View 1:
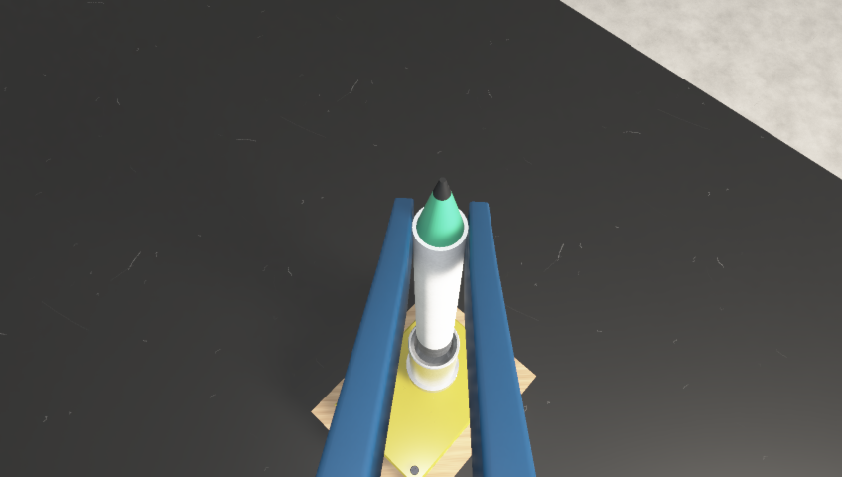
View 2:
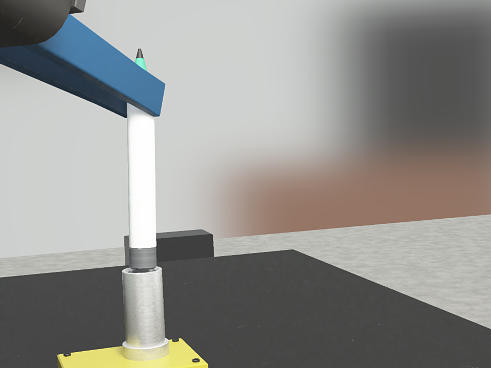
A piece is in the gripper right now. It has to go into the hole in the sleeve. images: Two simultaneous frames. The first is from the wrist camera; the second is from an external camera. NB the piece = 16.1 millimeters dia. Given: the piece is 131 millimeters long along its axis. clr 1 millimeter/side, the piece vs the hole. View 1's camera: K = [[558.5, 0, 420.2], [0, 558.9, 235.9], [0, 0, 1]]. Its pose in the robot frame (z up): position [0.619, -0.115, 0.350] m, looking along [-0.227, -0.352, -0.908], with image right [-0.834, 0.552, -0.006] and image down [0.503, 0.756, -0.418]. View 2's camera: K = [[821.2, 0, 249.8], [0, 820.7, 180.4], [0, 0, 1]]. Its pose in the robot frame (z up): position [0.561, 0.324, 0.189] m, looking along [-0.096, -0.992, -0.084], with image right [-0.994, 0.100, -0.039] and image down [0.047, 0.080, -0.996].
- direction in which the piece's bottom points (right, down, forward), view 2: [0.01, 1.00, 0.03]
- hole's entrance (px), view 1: (433, 343)
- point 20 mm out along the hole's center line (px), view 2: (140, 236)
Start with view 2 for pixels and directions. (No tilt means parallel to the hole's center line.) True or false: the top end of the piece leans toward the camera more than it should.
False
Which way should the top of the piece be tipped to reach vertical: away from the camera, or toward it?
toward
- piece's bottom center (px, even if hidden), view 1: (434, 340)
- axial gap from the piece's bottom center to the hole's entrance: 0.6 mm
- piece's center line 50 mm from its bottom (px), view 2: (141, 184)
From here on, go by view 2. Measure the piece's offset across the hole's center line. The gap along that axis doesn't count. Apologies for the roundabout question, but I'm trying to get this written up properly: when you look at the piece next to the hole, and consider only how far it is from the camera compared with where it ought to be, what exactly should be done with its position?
Move it closer to the camera
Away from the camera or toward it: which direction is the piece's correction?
Toward the camera.
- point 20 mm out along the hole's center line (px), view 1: (434, 331)
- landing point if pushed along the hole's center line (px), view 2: (143, 269)
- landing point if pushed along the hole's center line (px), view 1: (434, 340)
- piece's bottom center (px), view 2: (143, 268)
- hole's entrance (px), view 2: (141, 269)
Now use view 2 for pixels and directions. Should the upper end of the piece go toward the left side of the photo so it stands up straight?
Yes
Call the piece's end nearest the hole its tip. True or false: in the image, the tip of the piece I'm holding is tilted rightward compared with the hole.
False
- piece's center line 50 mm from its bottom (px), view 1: (436, 299)
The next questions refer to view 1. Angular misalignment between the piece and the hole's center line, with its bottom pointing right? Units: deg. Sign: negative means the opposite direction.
0
